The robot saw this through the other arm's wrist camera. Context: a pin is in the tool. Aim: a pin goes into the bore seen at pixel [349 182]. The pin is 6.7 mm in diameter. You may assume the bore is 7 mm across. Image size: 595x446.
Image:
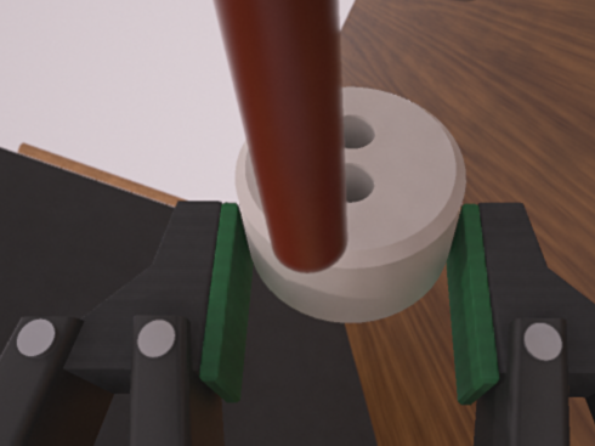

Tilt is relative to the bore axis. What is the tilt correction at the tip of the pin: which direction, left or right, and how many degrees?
Left, 2°

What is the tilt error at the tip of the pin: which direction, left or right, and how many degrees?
Right, 2°

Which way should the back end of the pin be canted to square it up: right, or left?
It should be canted right.

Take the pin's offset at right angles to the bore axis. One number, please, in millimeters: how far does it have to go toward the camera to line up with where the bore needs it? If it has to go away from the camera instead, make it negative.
-21.8 mm

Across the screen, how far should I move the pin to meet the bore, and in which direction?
4.4 mm to the right
